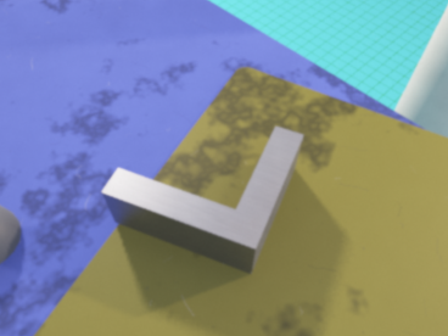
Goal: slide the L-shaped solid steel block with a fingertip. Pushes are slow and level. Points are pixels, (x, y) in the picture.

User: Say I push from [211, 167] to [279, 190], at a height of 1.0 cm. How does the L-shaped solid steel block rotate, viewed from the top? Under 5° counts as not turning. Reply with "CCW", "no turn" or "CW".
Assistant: CW
